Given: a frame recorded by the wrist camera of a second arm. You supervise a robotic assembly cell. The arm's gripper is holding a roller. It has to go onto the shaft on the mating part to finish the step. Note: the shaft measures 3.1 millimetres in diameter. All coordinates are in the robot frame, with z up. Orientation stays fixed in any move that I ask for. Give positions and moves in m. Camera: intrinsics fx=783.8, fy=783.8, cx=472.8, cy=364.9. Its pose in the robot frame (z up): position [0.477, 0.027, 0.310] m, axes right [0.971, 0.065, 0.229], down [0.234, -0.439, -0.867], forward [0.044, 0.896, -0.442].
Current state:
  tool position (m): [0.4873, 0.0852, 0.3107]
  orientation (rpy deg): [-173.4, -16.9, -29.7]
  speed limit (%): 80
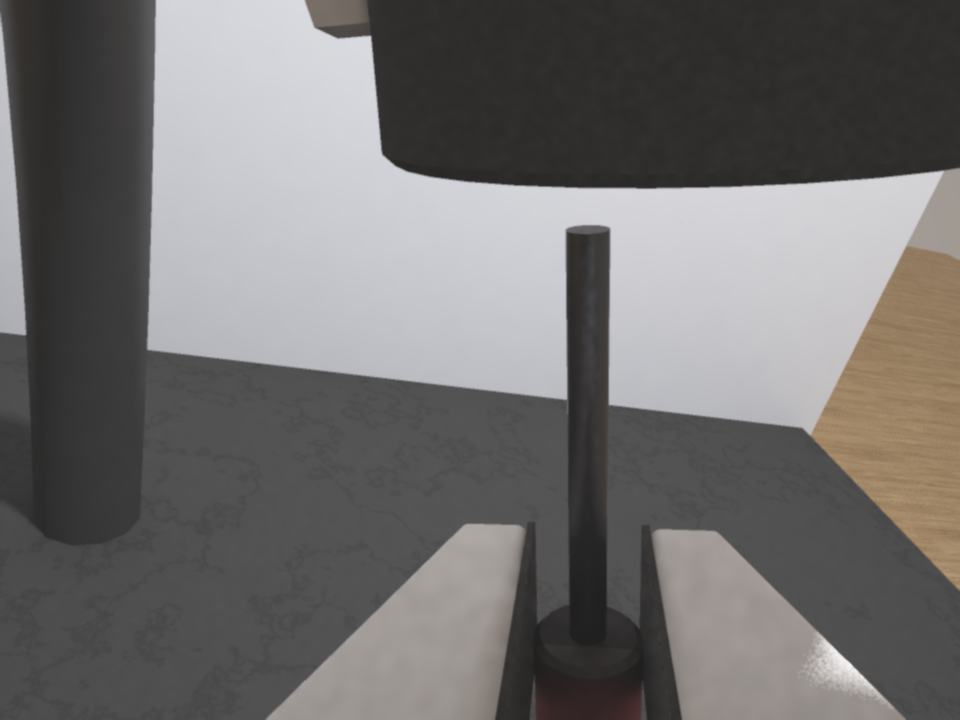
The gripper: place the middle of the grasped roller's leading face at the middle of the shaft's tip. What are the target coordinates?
[0.4822, 0.0812, 0.3042]
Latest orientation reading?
[-173.4, -16.9, -29.7]
